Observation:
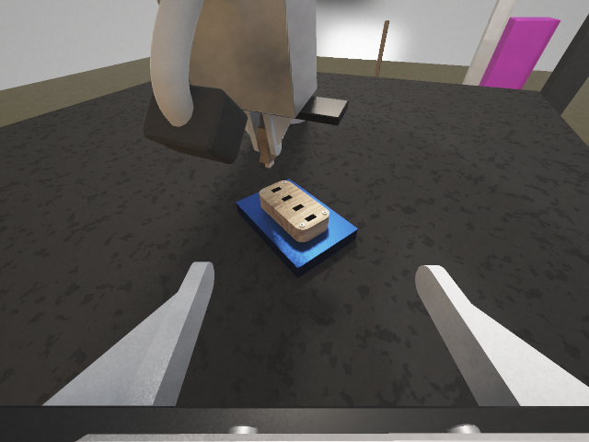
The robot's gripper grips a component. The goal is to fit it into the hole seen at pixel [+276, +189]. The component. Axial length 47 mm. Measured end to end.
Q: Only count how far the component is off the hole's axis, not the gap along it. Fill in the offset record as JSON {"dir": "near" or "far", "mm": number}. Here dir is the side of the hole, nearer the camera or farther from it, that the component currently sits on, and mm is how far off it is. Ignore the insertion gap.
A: {"dir": "far", "mm": 6.7}
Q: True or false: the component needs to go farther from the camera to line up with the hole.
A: False
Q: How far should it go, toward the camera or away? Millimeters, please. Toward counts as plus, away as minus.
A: +6.7 mm
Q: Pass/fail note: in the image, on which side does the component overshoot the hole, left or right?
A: Left
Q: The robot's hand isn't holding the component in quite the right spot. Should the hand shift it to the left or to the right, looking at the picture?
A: It should shift it to the right.
